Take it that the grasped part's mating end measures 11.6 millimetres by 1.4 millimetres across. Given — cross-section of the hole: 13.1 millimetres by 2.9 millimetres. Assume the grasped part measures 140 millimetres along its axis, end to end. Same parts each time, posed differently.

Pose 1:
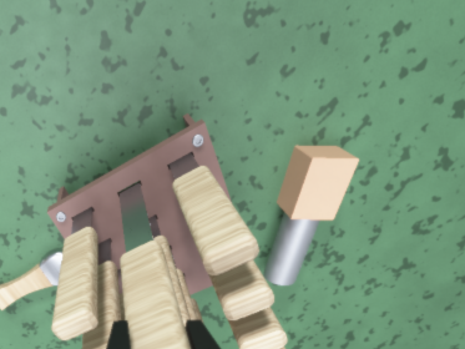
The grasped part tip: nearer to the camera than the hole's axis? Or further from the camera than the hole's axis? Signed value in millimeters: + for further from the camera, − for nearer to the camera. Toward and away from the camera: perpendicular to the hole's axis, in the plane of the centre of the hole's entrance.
-0.1
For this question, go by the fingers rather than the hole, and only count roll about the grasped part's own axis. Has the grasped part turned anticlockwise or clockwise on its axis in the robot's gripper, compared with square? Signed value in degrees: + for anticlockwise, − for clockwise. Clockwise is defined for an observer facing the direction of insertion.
28
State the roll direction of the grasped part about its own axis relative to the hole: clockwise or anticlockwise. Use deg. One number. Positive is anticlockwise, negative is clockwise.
0
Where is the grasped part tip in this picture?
[129, 188]
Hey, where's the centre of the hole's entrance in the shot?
[129, 188]

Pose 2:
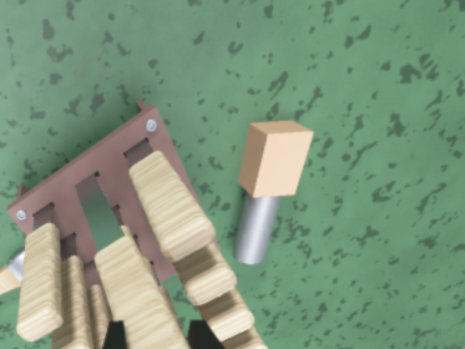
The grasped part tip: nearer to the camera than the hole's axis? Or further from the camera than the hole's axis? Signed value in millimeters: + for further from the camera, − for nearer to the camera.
-0.7
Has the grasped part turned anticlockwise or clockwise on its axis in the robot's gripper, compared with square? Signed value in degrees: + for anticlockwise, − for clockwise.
30
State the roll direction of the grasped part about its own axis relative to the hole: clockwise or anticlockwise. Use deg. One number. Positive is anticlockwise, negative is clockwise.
-1
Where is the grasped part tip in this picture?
[84, 180]
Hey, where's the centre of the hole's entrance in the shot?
[87, 180]

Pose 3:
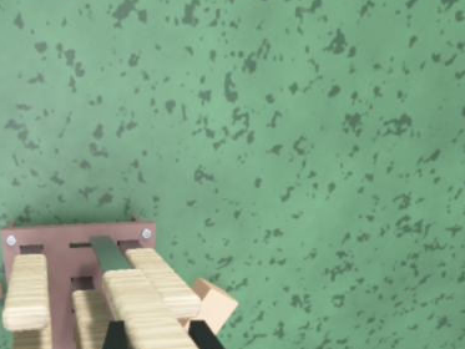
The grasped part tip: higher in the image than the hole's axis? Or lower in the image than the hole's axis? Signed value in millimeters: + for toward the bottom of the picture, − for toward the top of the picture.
-6.8
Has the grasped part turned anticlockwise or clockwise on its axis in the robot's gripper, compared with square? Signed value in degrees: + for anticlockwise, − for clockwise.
1
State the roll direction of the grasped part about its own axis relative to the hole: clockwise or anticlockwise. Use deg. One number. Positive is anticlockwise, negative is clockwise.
1
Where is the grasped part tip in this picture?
[98, 236]
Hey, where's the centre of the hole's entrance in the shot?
[80, 245]

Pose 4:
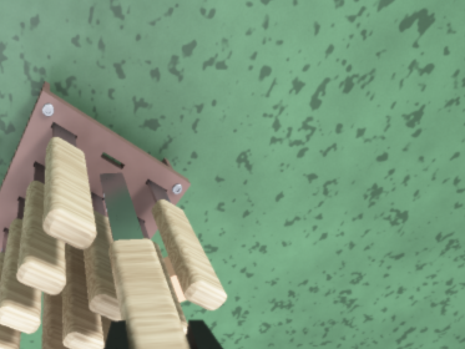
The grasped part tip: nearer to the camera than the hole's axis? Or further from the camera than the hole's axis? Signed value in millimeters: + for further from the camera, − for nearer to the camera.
2.4
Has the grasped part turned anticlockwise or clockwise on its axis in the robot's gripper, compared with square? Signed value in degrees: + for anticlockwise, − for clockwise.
0
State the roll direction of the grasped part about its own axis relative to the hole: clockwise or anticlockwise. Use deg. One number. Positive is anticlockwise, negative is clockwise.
31
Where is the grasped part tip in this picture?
[110, 173]
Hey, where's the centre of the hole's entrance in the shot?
[112, 160]

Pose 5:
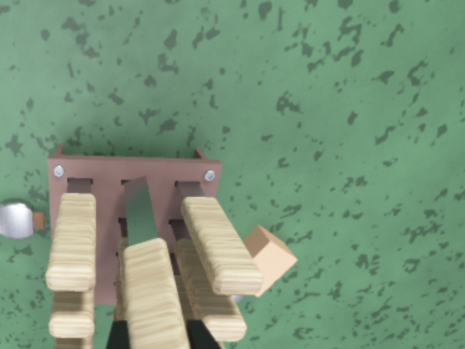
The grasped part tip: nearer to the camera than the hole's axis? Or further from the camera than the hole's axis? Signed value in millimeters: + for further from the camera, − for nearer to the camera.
-2.5
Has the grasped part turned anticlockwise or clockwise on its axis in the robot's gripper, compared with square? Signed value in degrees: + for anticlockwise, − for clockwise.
19
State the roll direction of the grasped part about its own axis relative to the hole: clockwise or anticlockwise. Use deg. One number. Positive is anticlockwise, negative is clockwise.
21
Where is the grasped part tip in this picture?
[134, 179]
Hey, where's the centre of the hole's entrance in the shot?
[133, 182]

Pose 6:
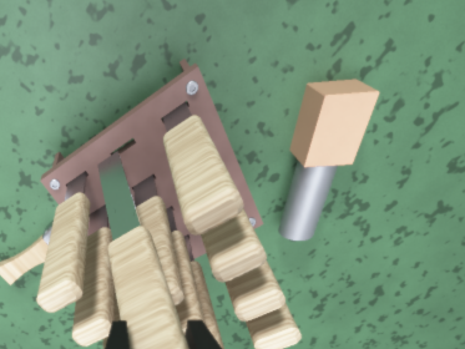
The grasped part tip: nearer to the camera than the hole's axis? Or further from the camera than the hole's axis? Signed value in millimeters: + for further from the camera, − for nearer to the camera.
2.9
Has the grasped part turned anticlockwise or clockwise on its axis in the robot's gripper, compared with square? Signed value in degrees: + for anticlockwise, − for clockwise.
31
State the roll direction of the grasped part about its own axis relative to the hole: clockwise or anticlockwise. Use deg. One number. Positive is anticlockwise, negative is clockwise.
-2
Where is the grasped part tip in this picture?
[107, 158]
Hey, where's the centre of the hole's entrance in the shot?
[123, 148]

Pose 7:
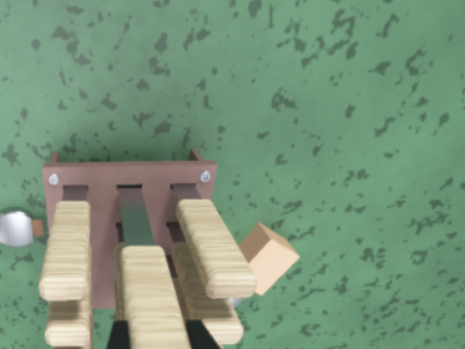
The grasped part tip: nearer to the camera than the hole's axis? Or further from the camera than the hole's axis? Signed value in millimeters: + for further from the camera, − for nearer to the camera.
0.0
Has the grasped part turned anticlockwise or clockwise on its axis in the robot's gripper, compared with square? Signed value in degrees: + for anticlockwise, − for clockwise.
0
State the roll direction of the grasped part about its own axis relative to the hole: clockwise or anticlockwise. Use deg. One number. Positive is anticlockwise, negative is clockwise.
0
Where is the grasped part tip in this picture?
[129, 188]
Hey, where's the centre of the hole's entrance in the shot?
[129, 187]

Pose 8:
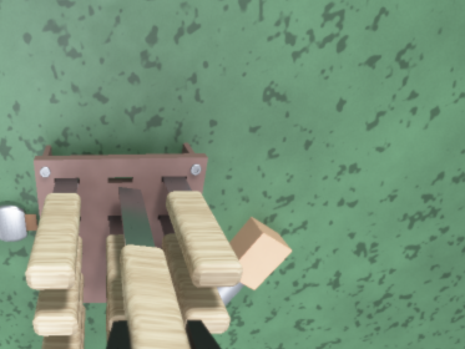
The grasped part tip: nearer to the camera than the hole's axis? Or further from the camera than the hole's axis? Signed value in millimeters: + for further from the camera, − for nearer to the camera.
3.4
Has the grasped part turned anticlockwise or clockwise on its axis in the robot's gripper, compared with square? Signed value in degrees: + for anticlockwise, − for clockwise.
-8
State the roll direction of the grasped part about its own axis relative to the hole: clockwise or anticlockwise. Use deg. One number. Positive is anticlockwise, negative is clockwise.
-8
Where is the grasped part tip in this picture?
[129, 188]
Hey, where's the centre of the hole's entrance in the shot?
[120, 180]
